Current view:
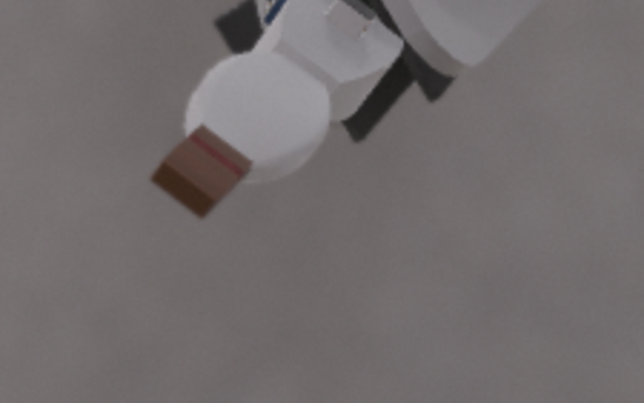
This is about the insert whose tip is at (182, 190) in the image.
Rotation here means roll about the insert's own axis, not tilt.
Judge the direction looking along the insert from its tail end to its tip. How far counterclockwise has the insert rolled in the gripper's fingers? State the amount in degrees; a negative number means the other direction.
-22.9
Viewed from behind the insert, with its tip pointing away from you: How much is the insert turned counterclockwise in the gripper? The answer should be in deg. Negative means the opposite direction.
-22.9
